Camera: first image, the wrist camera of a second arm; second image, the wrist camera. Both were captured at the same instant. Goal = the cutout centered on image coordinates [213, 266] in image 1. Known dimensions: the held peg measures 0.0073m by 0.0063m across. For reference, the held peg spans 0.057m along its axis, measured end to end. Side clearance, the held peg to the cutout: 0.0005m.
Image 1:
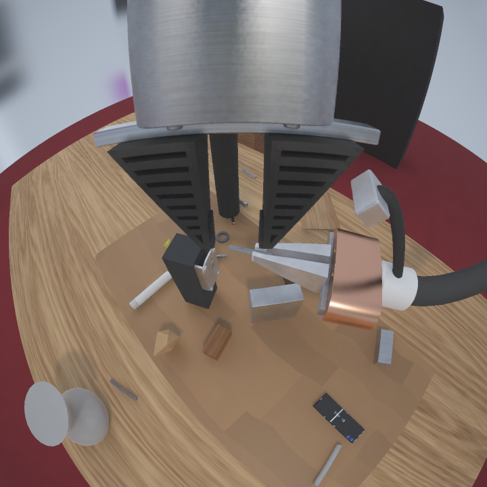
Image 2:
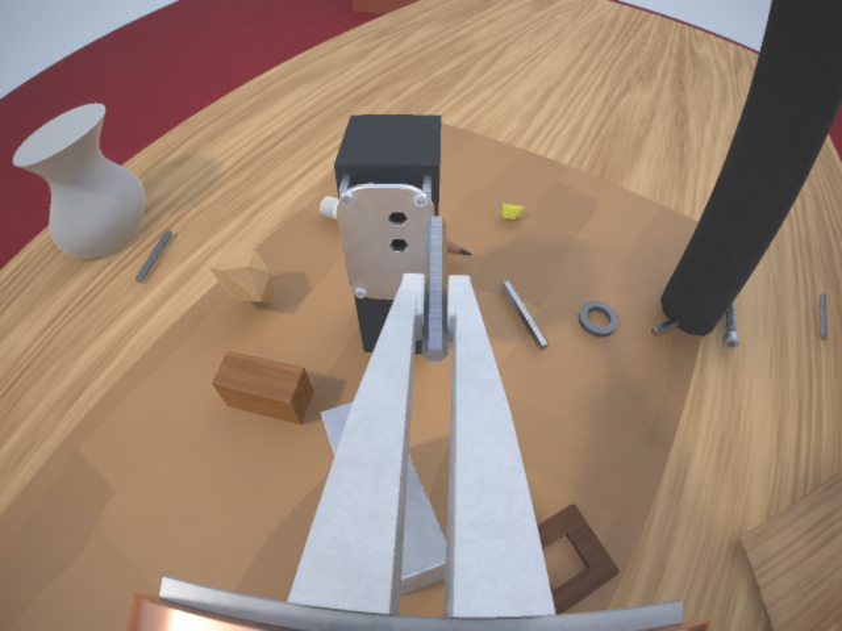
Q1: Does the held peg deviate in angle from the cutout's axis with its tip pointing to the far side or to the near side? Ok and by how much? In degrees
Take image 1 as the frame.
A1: far side, 1 degree

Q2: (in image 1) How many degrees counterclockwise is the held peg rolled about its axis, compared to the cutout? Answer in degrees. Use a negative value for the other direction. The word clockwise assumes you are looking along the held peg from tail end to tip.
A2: 0

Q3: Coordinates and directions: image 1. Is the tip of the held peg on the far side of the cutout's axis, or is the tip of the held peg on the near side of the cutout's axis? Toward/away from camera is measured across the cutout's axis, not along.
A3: near side

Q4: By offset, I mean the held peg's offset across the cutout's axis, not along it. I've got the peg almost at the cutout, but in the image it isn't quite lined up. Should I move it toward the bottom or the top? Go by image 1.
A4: bottom

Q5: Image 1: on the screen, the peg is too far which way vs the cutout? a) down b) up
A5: b
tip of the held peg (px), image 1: (229, 247)
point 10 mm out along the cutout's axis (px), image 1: (220, 267)
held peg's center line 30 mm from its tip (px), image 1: (251, 251)
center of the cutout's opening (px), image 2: (399, 245)
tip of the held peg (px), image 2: (436, 222)
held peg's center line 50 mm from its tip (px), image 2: (435, 336)
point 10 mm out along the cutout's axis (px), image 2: (397, 262)
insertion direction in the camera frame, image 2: [0.04, -0.79, 0.61]
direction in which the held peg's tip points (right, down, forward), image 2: [0.03, -0.78, 0.63]
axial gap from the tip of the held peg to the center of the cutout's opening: 20.1 mm
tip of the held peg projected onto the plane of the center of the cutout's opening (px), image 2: (437, 189)
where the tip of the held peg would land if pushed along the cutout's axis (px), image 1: (214, 243)
